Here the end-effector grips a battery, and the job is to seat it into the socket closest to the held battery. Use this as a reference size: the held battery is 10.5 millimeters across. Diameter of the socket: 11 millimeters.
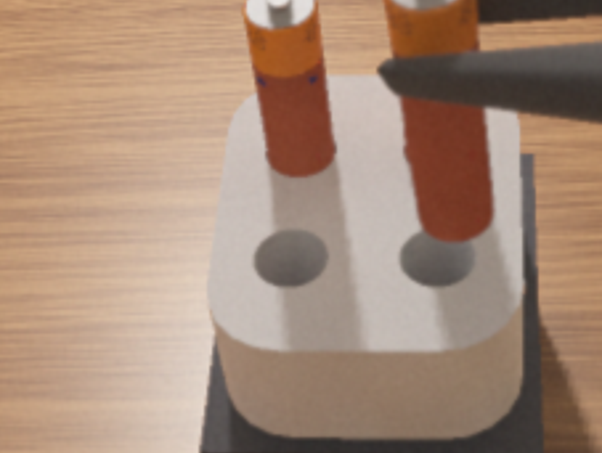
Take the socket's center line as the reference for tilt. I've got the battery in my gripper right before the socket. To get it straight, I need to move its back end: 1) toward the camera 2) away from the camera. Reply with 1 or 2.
2
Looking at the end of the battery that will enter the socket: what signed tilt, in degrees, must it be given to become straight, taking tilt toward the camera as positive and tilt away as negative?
3°
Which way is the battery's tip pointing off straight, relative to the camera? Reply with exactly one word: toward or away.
away
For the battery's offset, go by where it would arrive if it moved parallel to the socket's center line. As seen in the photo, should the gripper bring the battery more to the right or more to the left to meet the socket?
It should bring it more to the left.
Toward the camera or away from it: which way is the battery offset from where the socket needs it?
Toward
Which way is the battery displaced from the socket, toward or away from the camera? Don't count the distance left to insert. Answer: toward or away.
toward
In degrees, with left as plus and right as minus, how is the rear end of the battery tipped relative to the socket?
+3°
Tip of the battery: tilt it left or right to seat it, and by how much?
Left by 3°
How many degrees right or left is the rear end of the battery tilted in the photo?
3° left.
